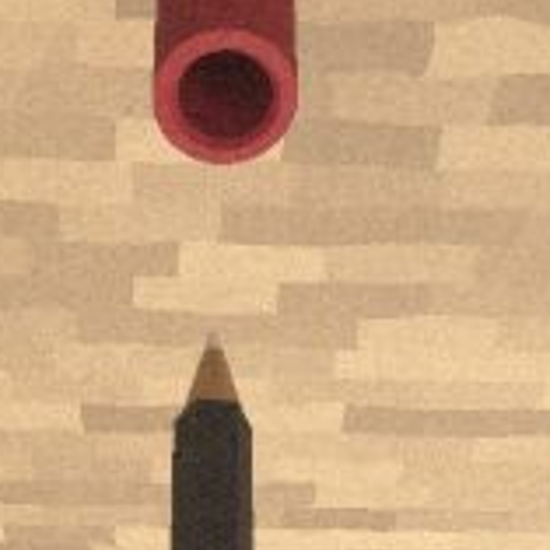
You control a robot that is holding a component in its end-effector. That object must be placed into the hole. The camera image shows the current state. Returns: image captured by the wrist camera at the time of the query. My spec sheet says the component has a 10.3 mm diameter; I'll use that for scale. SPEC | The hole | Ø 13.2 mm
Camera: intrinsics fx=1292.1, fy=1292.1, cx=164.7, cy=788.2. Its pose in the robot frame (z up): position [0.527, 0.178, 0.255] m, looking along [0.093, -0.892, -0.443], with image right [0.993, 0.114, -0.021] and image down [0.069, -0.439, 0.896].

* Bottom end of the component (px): (213, 334)
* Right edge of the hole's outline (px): (273, 99)
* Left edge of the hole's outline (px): (176, 101)
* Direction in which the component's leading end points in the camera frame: [0.02, -0.90, 0.44]
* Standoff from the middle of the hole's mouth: 30.4 mm
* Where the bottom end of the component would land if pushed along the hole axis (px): (214, 179)
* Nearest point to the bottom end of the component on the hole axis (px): (224, 259)
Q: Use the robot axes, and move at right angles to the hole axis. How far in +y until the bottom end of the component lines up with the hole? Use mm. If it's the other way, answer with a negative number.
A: 12.6
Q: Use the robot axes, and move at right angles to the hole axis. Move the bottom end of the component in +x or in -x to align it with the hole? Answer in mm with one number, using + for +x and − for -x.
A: -0.4
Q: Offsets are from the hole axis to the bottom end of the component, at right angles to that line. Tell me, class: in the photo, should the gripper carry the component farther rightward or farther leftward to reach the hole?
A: It should carry it farther rightward.
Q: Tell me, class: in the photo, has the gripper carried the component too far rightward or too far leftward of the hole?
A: It has carried it too far leftward.
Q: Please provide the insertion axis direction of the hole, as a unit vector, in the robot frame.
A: [0.00, 0.00, -1.00]
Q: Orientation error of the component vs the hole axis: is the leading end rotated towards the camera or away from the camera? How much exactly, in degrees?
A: 0°
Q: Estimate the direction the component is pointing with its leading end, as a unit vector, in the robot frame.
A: [0.00, 0.00, -1.00]
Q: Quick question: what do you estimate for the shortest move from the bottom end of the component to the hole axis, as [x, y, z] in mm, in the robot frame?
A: [-0.4, 12.6, 0.0]
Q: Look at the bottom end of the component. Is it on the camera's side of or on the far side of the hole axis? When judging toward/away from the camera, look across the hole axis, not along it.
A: Far side
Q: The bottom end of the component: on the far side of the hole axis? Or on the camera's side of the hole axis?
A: Far side
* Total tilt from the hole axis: 0°
